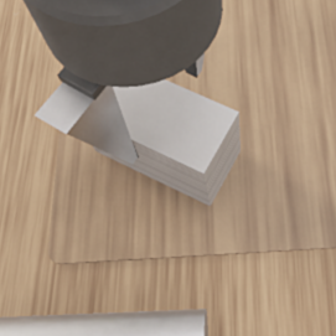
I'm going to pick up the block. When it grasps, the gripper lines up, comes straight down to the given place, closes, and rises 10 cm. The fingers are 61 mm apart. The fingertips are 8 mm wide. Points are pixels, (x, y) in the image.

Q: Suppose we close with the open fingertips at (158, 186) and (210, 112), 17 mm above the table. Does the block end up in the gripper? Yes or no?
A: Yes
